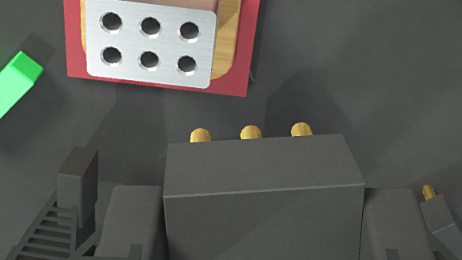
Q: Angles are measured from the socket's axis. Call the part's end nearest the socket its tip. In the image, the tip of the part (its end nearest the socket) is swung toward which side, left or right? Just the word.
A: left

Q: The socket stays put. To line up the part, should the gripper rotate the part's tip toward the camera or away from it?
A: Rotate the tip 7° toward the camera.

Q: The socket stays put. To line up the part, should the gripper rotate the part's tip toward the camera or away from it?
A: Rotate the tip 7° toward the camera.

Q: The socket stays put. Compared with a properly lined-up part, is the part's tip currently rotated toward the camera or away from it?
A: The tip is rotated 7° away from the camera.

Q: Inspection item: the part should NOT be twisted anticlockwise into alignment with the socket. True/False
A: True

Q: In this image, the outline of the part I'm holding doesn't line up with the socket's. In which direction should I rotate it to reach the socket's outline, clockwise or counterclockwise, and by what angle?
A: Clockwise, 8°.

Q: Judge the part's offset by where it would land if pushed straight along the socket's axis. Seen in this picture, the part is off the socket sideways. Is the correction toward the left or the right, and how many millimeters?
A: Toward the left, 33 mm
